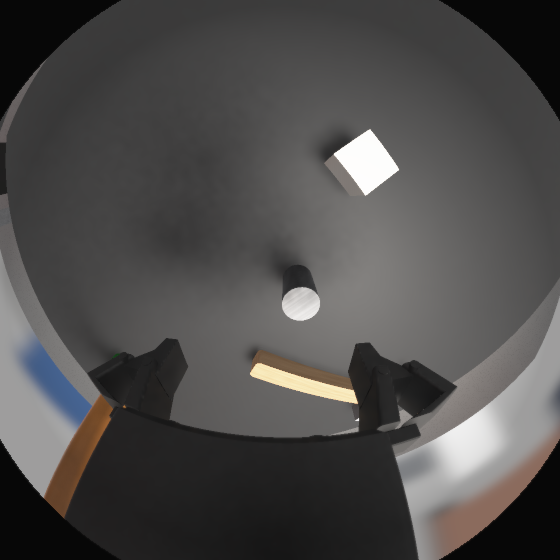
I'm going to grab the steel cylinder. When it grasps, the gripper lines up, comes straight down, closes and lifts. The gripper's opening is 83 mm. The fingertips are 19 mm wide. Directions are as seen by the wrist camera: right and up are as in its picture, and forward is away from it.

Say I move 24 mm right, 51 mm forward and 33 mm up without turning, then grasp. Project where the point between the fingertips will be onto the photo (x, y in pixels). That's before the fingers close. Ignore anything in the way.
(303, 286)

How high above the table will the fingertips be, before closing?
19 mm

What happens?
It's held firmly, and lifts cleanly.
